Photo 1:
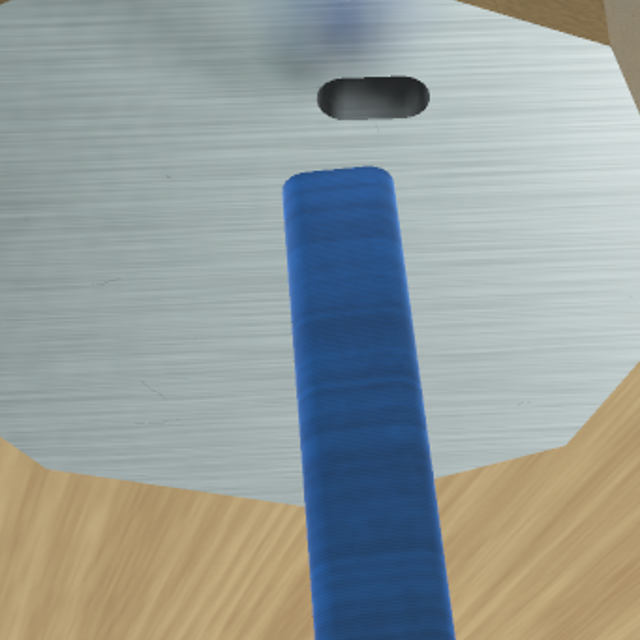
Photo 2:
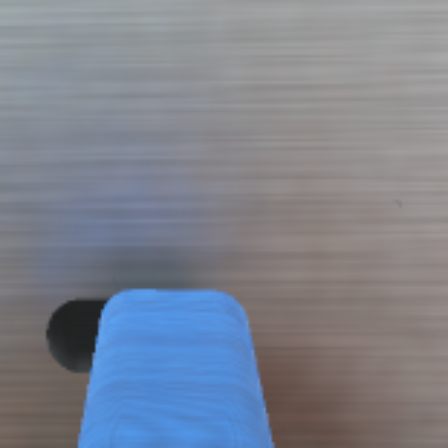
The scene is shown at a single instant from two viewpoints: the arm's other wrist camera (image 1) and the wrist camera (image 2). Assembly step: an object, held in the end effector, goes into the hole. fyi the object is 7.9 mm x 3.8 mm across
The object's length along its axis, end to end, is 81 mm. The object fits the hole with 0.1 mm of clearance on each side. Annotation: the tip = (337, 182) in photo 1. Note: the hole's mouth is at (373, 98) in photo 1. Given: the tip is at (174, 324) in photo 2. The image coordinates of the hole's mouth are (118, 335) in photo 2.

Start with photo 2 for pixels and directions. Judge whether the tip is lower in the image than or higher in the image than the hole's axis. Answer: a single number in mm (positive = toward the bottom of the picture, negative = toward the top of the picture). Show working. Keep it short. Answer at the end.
Tip at (174, 324), hole at (118, 335)
Gap along the axis ≈ 6.4 mm
Pushed straight in, it lands at (165, 304)
Its miss has a component of 32.1 px toward the top of the picture
Scale that way ≈ 18.11 px/mm
Offset = 32.1 / 18.11 = 1.8 mm
Answer: -1.8
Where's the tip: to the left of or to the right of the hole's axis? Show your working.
Tip at (174, 324), hole at (118, 335)
Gap along the axis ≈ 6.4 mm
Pushed straight in, it lands at (165, 304)
Its miss has a component of 47.4 px to the right
Scale that way ≈ 17.63 px/mm
Offset = 47.4 / 17.63 = 2.7 mm
Answer: right
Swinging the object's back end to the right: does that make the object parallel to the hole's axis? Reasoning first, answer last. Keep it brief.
Tip at (174, 324)
20 mm back along its center line: (175, 409)
If it were straight, that would be at (211, 405)
The difference has a component of 36.1 px to the left
At about 22.73 px/mm, that's 36.1 / 22.73 = 1.6 mm
Its back end leans asin(1.6 / 20) = 5° that way, so its tip points to the right
Answer: yes
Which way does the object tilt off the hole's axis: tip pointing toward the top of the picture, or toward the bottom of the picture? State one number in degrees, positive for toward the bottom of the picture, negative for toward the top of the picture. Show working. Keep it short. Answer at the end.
Tip at (174, 324)
20 mm back along its center line: (175, 409)
If it were straight, that would be at (211, 405)
The difference has a component of 4.6 px toward the bottom of the picture
At about 23.44 px/mm, that's 4.6 / 23.44 = 0.2 mm
Its back end leans asin(0.2 / 20) = 1° that way, so its tip points toward the top of the picture
Answer: -1
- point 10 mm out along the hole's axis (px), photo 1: (375, 203)
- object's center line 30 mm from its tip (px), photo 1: (376, 559)
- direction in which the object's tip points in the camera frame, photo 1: [-0.13, -0.83, 0.53]
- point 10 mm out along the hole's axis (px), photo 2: (128, 371)
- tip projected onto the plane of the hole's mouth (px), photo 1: (337, 117)
